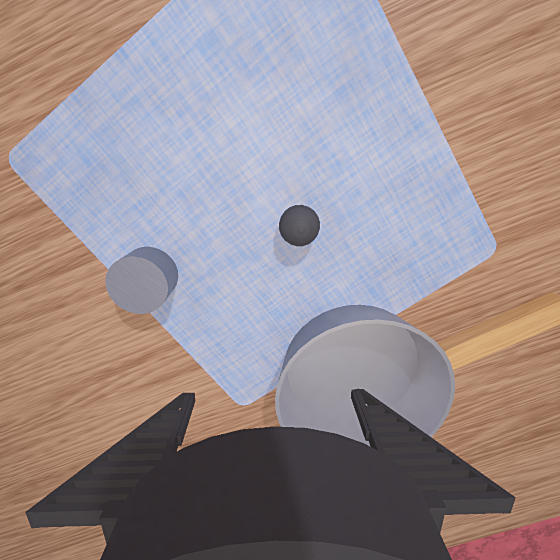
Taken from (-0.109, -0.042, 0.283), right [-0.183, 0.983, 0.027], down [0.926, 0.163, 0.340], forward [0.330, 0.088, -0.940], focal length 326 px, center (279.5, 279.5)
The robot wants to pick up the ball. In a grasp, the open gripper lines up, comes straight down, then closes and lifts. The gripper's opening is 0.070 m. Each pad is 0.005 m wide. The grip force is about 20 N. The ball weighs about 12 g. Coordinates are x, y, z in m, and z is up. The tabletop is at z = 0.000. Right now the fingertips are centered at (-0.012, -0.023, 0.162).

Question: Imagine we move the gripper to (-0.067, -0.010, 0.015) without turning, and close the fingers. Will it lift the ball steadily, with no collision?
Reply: Yes.
